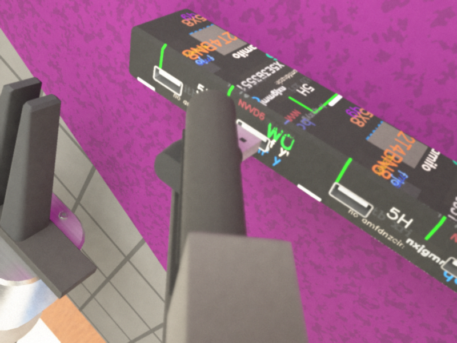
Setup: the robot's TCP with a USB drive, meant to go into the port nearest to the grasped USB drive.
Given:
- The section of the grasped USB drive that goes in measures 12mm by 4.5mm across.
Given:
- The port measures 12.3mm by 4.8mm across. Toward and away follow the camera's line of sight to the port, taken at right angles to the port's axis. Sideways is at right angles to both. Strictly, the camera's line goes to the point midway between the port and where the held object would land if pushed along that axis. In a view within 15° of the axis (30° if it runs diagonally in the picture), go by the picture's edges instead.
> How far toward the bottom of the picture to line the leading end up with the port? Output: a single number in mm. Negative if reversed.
1.6

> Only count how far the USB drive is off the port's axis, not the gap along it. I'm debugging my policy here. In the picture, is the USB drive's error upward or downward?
Upward

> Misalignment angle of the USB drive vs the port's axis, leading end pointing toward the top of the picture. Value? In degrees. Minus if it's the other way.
-4

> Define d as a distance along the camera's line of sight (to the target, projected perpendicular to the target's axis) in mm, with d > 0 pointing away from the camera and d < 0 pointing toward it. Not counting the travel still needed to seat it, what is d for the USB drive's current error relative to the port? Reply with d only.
-5.2

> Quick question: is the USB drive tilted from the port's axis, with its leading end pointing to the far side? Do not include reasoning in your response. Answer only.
Yes

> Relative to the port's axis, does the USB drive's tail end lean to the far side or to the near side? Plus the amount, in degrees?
7 deg to the near side
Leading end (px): (243, 135)
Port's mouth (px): (251, 135)
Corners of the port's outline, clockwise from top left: (238, 120), (269, 140), (265, 151), (235, 131)
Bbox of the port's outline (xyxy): [235, 120, 269, 151]
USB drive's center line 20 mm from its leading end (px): (203, 158)
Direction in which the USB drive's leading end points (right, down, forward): [0.56, -0.37, 0.74]

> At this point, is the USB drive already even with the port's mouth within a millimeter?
No
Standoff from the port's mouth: 8.2 mm
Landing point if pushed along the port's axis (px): (258, 124)
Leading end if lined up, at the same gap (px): (237, 146)
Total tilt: 8 deg
